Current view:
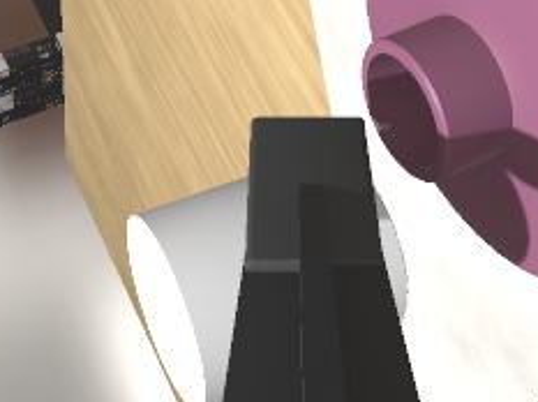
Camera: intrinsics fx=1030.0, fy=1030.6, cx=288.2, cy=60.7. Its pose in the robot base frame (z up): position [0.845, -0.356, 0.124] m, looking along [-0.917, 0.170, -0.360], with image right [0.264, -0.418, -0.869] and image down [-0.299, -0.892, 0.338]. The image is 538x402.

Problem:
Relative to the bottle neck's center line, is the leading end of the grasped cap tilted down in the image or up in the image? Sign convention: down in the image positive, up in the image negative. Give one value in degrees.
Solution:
4

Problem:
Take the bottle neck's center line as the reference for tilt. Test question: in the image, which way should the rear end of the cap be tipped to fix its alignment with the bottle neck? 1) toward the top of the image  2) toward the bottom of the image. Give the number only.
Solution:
2

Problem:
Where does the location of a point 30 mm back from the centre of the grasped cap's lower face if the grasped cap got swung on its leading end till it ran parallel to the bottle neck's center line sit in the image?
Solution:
[179, 322]

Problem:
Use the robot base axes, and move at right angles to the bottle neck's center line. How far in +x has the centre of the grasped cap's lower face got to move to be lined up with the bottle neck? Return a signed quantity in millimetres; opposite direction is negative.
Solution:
7.6

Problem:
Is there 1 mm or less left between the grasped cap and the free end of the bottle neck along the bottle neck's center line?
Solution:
No

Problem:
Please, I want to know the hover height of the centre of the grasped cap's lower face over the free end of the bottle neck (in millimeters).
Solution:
12.3 mm

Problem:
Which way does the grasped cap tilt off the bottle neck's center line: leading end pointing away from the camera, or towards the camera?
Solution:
Away

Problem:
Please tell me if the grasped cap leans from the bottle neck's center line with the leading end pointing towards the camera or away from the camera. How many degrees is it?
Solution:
Away, 2°

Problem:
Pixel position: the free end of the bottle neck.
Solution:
[401, 112]

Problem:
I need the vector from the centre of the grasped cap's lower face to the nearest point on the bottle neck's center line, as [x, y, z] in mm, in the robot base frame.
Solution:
[7.6, 14.3, 0.0]

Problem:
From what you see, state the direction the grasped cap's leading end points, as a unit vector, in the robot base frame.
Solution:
[-0.04, -0.07, -1.00]

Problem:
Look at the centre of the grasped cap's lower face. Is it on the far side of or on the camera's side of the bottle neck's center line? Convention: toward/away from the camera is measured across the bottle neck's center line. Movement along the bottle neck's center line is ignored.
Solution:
Far side

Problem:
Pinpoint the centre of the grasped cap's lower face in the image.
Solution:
[357, 238]

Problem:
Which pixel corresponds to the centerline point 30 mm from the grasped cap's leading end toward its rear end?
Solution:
[175, 308]

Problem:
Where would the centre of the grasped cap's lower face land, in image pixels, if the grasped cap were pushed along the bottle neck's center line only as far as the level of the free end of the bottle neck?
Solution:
[423, 207]
